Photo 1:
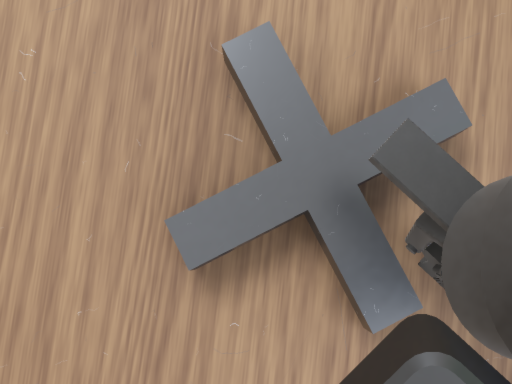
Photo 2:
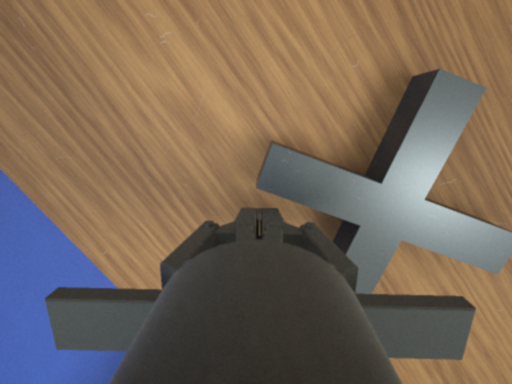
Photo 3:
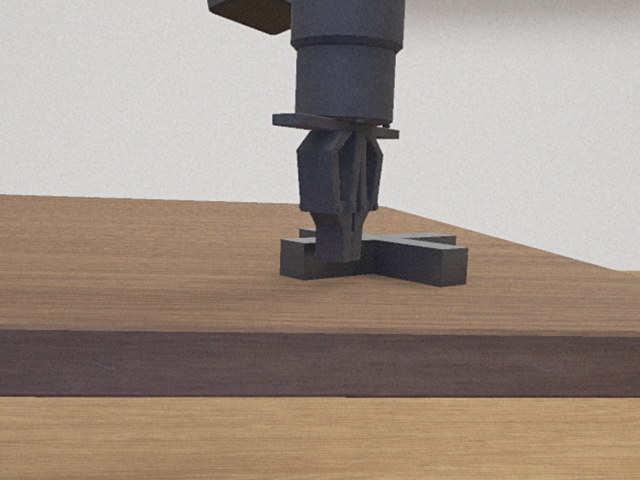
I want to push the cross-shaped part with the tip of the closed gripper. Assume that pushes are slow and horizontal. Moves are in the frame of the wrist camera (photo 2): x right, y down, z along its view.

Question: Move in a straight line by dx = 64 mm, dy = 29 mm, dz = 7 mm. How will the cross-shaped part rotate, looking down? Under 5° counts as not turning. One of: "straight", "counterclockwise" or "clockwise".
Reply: counterclockwise

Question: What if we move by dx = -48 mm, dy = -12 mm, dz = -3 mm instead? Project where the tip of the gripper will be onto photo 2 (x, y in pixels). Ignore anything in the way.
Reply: (169, 202)

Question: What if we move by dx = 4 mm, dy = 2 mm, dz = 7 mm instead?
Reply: (265, 225)

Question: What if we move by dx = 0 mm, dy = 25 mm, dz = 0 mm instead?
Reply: (259, 269)
